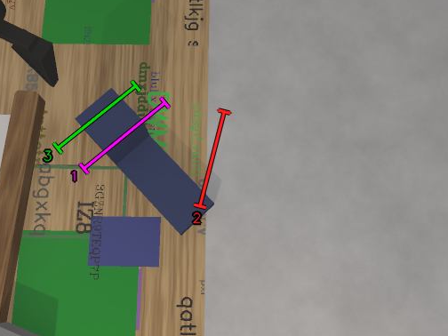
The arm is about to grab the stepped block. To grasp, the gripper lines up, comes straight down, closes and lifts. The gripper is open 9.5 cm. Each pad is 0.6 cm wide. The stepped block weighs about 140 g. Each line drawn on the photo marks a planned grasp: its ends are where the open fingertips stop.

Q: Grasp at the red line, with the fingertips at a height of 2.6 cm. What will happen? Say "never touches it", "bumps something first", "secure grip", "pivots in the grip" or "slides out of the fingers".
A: never touches it
